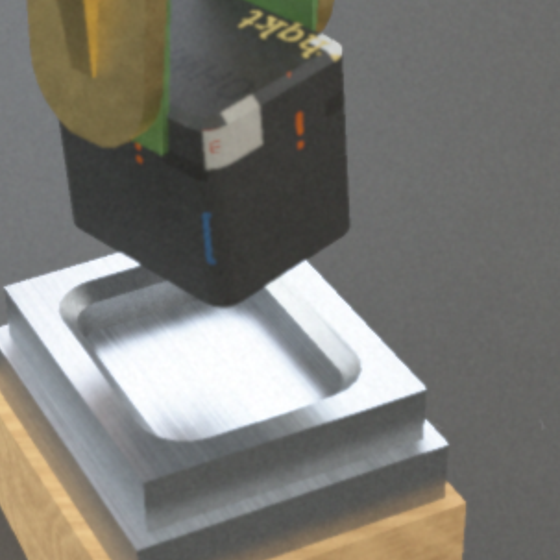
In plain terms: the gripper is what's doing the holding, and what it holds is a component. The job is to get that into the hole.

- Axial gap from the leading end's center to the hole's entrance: 13.6 mm
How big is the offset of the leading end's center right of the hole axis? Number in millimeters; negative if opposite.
0.8
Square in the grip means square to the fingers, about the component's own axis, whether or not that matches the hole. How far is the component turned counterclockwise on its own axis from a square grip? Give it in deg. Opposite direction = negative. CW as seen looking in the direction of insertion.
-5
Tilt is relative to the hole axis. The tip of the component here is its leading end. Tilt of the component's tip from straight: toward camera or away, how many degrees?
Away, 2°
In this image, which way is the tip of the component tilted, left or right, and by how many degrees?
Right, 3 degrees
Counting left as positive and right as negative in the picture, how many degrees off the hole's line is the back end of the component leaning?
3°
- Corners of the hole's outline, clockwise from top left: (64, 298), (240, 245), (357, 375), (168, 437)
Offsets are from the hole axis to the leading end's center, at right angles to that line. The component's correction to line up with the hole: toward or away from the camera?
Toward
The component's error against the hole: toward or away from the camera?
Away
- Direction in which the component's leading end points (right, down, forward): [0.12, 0.78, 0.61]
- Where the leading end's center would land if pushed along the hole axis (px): (212, 325)
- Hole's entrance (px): (206, 335)
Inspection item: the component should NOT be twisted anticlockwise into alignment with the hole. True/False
True
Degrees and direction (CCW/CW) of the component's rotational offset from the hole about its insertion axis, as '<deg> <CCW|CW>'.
17 CCW
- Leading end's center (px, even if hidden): (210, 228)
